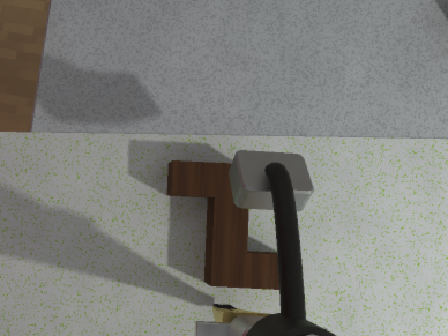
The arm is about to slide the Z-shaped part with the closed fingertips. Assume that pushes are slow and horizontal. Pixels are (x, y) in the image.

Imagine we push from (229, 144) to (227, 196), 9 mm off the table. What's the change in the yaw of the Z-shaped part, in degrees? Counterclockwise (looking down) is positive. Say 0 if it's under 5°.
0
